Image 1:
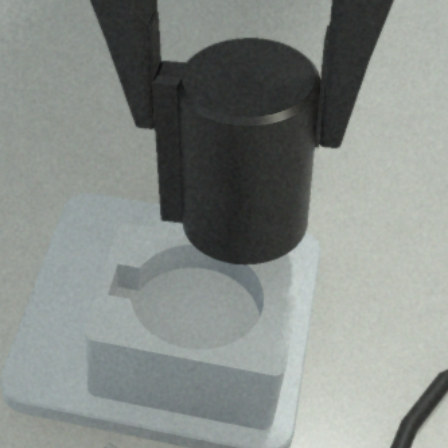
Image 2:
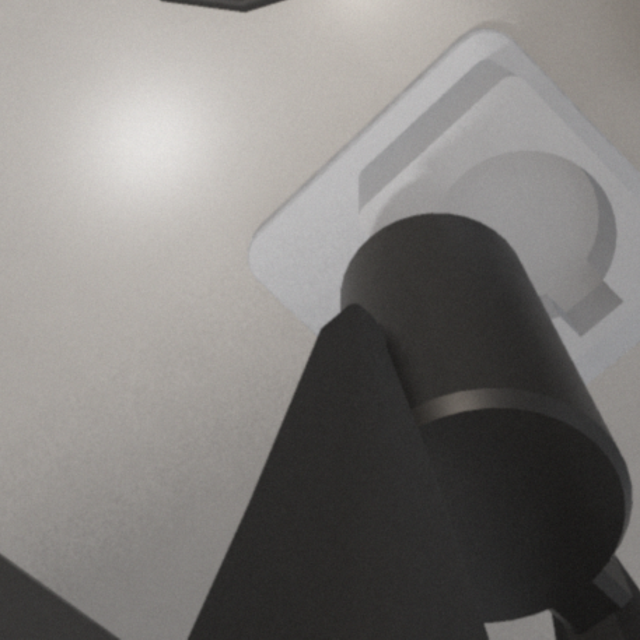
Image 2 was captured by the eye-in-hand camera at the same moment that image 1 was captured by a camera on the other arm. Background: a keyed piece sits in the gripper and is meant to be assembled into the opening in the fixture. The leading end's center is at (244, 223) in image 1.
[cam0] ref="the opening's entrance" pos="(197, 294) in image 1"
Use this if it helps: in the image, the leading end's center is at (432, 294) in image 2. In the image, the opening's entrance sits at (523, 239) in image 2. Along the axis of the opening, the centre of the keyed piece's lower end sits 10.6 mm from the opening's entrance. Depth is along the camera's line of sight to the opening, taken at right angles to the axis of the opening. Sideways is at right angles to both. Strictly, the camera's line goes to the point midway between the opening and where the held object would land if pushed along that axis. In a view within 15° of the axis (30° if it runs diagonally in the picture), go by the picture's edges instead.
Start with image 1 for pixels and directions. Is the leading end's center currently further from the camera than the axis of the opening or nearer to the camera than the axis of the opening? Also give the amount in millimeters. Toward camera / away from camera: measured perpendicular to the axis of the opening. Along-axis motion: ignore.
Further, 15 mm

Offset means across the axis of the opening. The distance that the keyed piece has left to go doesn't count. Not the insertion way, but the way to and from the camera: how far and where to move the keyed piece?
15 mm closer to the camera

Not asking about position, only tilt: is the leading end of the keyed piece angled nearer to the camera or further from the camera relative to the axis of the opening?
Nearer
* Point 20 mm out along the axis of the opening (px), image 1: (202, 238)
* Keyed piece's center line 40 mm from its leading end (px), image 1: (248, 82)
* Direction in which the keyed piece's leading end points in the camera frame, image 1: [0.07, 0.66, 0.74]
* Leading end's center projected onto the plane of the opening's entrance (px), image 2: (426, 266)
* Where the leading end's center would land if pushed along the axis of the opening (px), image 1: (240, 252)

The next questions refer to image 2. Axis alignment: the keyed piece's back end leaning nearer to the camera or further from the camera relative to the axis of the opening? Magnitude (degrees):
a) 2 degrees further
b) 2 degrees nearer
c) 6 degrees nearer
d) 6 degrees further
d

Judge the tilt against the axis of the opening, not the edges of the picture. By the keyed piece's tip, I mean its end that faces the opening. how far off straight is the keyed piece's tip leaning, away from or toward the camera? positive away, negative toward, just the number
-6°
